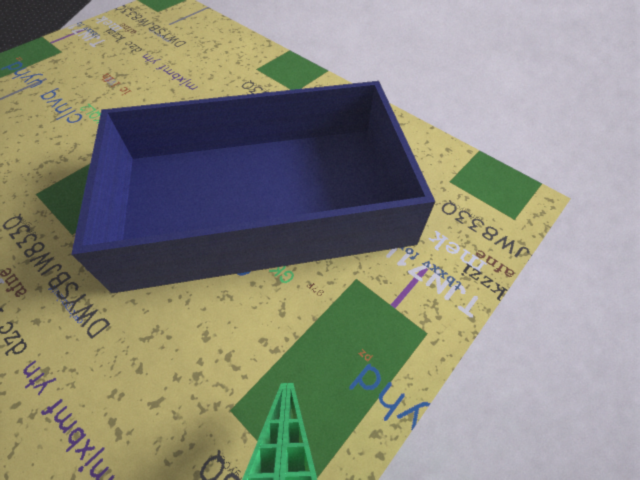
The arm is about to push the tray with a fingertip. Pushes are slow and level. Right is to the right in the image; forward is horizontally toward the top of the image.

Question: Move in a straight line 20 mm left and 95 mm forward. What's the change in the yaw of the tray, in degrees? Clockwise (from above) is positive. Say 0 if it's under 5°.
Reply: 0
